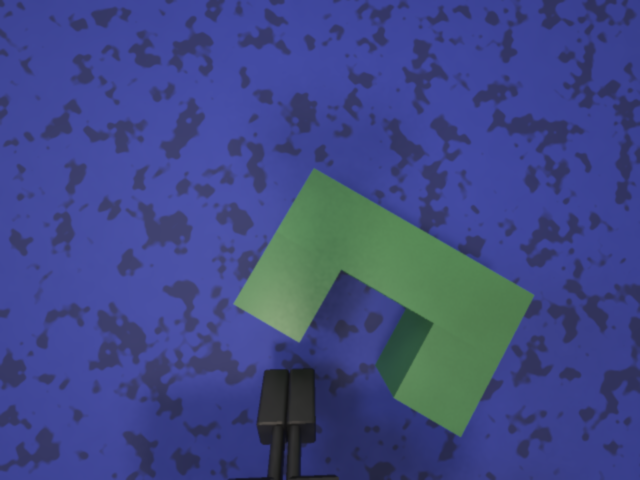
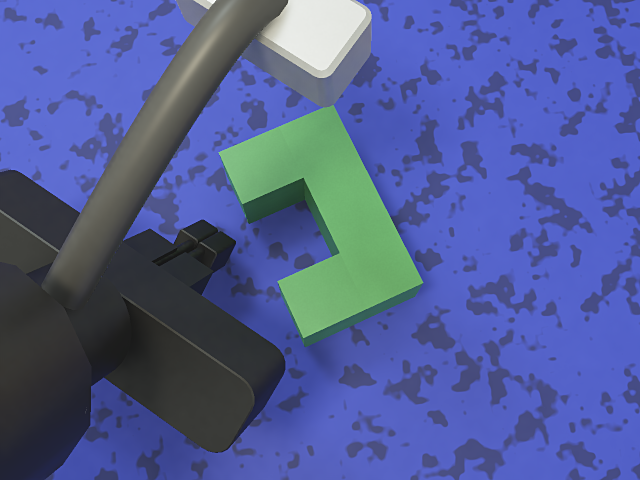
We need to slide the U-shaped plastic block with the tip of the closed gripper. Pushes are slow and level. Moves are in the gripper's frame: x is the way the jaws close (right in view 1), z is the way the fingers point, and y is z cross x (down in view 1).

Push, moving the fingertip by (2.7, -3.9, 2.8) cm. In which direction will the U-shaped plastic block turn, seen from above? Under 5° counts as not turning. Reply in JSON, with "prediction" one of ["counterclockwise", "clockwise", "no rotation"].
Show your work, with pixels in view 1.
The push goes from (290, 379) to (356, 254).
In view 1, it goes mostly up.
The center of mass is at (380, 286).
The push's line passes left of the center of mass.
Pushing up, left of the center of mass, turns it clockwise.
Answer: {"prediction": "clockwise"}
